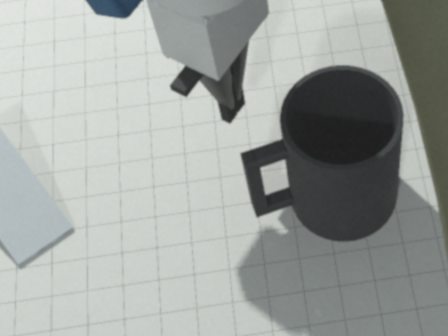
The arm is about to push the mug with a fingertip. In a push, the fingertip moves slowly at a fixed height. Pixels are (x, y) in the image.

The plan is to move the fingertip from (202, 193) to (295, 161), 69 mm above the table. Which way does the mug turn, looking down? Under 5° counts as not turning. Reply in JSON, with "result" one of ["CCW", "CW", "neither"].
{"result": "neither"}
